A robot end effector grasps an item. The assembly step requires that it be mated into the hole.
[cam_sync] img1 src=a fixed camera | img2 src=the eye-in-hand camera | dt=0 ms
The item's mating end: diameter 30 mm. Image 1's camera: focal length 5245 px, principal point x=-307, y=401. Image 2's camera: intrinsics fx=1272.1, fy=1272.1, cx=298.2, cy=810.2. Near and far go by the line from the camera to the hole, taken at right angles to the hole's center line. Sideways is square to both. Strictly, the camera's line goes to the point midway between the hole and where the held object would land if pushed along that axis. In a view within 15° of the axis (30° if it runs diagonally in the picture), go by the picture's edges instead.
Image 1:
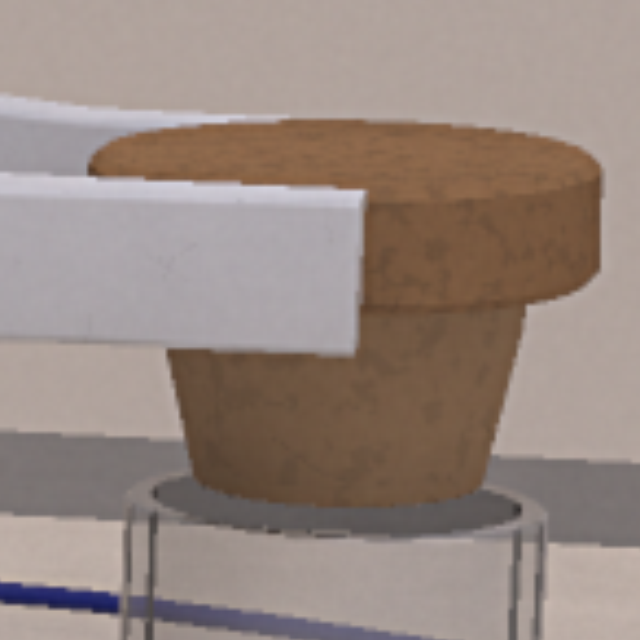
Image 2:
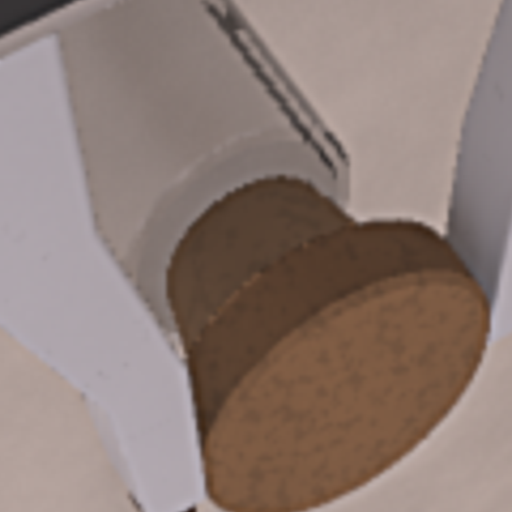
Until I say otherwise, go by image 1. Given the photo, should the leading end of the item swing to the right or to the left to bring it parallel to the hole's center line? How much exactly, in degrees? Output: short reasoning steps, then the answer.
Leading end at x=337, y=478
20 mm back along its center line: x=342, y=239
If it were straight, that would be at x=348, y=238
The difference has a component of 6.2 px to the left
At about 12.19 px/mm, that's 6.2 / 12.19 = 0.5 mm
Its tail end leans asin(0.5 / 20) = 1° that way, so its leading end points to the right
Answer: left, 1 deg
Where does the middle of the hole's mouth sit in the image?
x=336, y=500
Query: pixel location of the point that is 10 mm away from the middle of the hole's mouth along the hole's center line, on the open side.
x=341, y=381
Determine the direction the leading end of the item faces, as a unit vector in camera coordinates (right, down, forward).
[0.00, 0.98, 0.19]
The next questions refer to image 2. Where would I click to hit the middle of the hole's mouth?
x=239, y=244
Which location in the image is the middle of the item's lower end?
x=246, y=254
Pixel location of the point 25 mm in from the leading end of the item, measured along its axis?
x=342, y=398
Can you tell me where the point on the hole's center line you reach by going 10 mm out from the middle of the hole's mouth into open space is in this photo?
x=278, y=300
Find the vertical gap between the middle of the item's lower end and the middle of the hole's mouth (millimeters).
1.9 mm
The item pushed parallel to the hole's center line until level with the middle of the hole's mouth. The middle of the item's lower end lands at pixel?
x=239, y=244
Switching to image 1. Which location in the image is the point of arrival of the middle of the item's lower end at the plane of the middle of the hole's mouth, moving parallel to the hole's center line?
x=336, y=500
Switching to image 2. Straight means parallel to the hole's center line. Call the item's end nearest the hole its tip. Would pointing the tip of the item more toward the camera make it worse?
No
